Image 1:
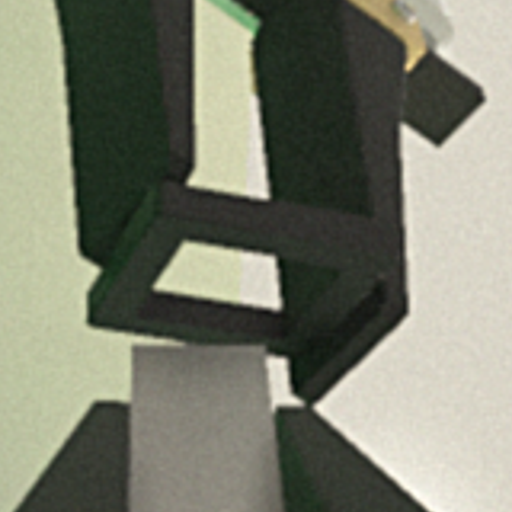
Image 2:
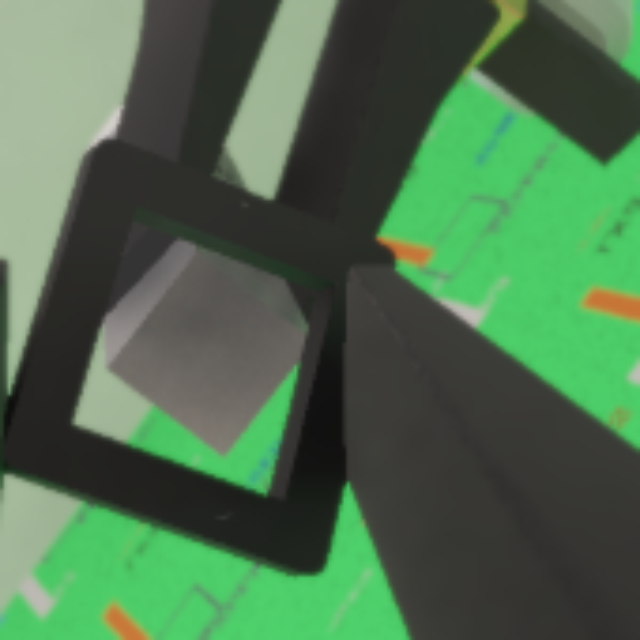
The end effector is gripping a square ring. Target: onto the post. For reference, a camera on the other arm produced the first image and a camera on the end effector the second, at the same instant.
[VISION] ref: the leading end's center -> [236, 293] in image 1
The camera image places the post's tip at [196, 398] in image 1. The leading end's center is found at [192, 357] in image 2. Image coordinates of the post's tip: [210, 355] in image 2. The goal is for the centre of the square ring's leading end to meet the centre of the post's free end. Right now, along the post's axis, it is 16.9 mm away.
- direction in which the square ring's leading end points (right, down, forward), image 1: [-0.03, 0.82, -0.57]
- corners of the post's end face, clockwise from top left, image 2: [196, 251], [315, 341], [224, 458], [105, 369]
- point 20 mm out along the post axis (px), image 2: [228, 421]

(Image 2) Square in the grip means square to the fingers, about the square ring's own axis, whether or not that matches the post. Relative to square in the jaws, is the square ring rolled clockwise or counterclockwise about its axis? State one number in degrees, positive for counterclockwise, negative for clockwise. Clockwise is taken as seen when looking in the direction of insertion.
-16
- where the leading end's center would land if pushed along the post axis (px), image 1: [244, 385]
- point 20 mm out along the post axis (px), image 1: [191, 290]

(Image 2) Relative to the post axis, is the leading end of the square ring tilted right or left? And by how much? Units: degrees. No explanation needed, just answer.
22° left

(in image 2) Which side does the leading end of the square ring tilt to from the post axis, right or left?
left
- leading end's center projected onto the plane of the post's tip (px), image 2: [179, 307]

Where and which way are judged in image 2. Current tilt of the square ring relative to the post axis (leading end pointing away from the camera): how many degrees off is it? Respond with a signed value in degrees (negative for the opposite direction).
18

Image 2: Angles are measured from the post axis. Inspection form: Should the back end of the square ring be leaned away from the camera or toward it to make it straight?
The back end should be leaned 18° away from the camera.

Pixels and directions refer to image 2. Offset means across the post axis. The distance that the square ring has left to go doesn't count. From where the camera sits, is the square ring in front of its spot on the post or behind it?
in front

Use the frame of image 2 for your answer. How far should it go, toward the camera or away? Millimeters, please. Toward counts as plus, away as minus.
-5.0 mm

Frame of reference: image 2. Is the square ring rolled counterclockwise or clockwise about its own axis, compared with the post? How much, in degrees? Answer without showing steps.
17° counterclockwise

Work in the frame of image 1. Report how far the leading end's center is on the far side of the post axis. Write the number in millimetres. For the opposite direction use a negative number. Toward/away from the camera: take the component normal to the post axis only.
-1.3
